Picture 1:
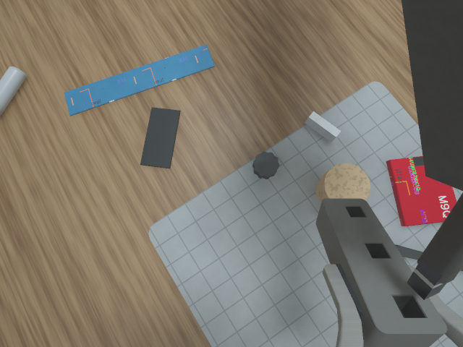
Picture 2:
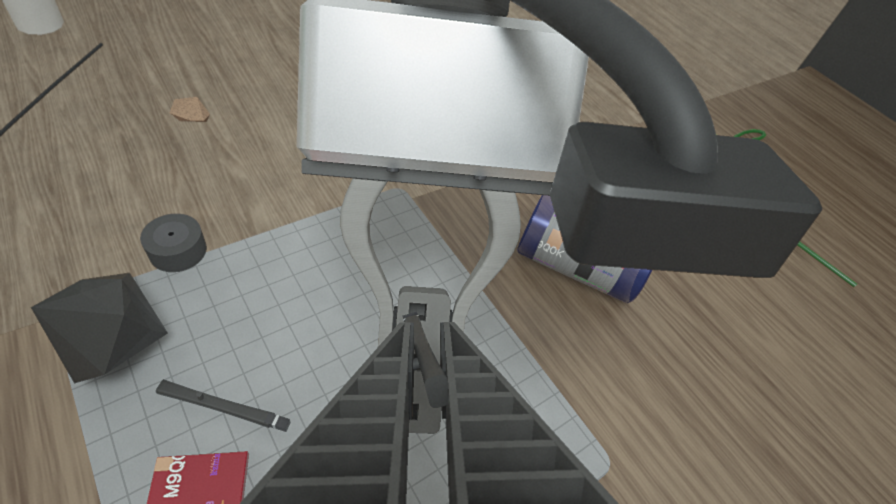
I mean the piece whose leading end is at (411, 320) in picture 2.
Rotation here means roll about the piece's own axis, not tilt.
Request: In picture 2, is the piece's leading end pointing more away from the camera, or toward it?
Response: Away
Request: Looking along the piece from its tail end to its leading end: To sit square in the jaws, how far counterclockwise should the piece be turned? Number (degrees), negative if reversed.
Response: -14
